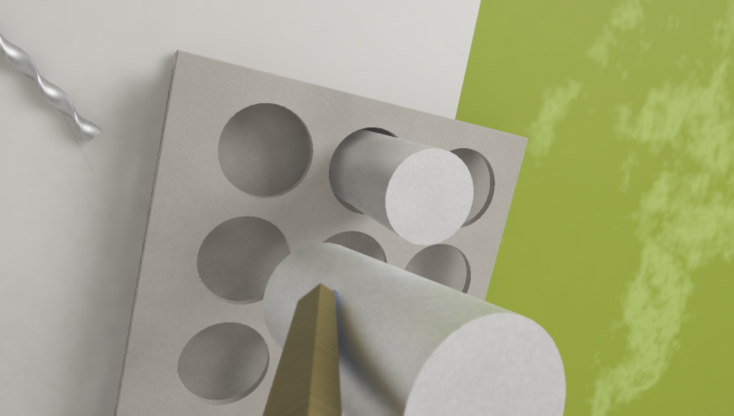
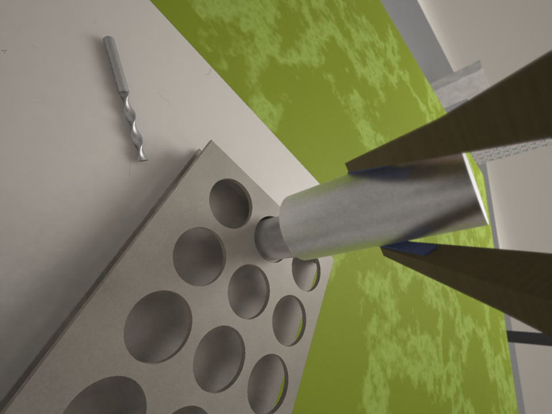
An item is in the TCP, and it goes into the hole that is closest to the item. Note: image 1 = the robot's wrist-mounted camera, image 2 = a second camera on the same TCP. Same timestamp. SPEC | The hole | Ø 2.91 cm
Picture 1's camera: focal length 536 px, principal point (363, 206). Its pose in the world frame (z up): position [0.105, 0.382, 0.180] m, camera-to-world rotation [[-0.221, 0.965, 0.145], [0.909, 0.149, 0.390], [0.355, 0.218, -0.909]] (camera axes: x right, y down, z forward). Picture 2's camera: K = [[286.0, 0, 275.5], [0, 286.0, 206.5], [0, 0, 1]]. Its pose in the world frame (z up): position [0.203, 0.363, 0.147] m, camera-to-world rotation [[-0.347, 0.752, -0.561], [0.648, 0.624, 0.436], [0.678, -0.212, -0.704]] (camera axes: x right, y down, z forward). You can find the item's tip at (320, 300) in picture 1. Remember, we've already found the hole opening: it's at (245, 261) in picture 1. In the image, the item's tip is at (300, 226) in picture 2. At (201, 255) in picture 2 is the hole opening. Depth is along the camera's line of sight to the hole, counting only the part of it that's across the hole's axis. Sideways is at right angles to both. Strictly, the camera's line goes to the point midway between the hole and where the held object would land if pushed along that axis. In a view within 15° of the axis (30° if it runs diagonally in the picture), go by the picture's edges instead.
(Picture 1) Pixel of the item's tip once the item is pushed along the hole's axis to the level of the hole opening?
(268, 231)
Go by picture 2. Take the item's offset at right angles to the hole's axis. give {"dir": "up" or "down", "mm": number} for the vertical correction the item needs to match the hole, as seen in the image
{"dir": "down", "mm": 3.7}
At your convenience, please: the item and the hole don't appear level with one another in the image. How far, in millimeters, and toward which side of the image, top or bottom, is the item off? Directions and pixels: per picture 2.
Toward the top, 3.7 mm
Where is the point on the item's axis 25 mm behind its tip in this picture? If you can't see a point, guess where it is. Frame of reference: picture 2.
(361, 209)
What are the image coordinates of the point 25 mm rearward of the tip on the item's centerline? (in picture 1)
(373, 336)
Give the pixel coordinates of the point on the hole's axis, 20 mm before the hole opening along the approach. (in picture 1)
(256, 283)
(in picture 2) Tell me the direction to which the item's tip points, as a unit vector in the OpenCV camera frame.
[-0.76, 0.27, 0.59]
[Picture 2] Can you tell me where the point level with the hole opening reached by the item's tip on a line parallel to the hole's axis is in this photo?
(219, 244)
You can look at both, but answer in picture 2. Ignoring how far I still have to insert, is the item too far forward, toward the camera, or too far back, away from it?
It's too far back.
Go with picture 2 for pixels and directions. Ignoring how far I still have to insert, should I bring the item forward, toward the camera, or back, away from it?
I should bring it forward.
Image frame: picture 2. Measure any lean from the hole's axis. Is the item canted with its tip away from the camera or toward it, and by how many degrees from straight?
Tip toward the camera, 8.5°
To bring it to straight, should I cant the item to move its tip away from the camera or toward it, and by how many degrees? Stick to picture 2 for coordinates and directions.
Tip away from the camera, 8.5°
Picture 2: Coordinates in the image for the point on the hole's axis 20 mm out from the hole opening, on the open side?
(223, 251)
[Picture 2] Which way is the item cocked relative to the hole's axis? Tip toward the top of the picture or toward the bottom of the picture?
down
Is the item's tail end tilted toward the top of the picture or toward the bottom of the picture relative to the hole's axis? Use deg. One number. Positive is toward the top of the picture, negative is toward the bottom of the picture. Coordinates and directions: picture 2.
2.9
